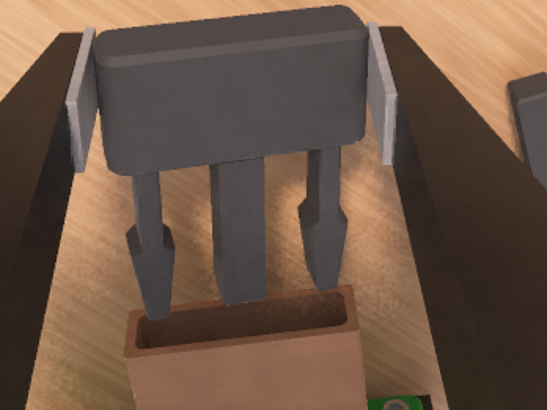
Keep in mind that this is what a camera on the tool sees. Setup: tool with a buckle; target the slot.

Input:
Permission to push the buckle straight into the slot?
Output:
Not yet. Tilt the buckle's tail end 6 deg left, pivoting on its leading end. Turn it 12 deg clockwise, as seen from its tail end. Move the buckle 0.001 m left and 0.003 m to the far side. Then guide it straight in.
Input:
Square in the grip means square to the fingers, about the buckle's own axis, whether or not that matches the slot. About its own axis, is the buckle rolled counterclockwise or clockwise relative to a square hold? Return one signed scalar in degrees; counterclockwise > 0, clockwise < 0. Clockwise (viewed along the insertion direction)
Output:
12
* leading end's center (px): (240, 289)
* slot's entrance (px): (241, 320)
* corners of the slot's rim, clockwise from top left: (138, 315), (343, 291), (348, 324), (134, 350)
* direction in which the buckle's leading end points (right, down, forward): [-0.01, 0.86, 0.51]
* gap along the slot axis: 0.008 m
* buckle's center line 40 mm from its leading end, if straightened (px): (201, 61)
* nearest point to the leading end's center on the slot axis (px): (234, 280)
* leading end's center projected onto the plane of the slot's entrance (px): (246, 329)
